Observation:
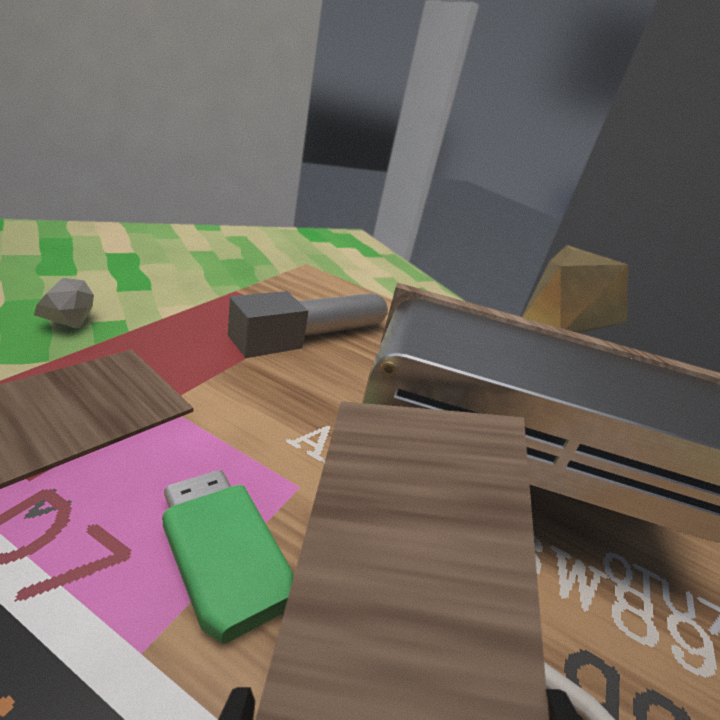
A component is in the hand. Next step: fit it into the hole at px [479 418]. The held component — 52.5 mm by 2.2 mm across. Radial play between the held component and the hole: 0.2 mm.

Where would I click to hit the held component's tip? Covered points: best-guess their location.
[429, 411]

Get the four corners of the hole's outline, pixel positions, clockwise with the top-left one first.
[398, 389], [566, 440], [563, 447], [395, 396]

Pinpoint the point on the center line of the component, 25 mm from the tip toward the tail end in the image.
[421, 487]

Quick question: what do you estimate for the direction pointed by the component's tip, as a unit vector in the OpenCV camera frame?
[0.18, -0.71, 0.68]

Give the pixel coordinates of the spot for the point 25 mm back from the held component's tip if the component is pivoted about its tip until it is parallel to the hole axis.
[419, 469]

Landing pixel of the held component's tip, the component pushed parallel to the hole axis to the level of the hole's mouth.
[431, 395]

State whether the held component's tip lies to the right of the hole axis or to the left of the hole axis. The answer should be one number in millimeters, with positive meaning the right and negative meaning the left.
-14.9

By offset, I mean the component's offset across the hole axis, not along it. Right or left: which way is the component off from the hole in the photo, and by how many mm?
Left, 14.9 mm

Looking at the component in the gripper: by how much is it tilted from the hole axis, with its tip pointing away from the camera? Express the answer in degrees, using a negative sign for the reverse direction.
-17

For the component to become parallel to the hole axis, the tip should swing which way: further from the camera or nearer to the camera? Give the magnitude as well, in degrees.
17° further

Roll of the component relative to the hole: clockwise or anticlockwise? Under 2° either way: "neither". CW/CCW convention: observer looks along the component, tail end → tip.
anticlockwise

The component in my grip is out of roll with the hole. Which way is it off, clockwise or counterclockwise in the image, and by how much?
Counterclockwise, by 13°.

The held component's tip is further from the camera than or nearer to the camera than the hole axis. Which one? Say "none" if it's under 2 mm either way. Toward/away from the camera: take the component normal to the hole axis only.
nearer

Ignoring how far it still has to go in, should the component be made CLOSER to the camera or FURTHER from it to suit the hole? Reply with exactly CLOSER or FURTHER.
FURTHER

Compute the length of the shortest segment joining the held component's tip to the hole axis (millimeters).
16.4
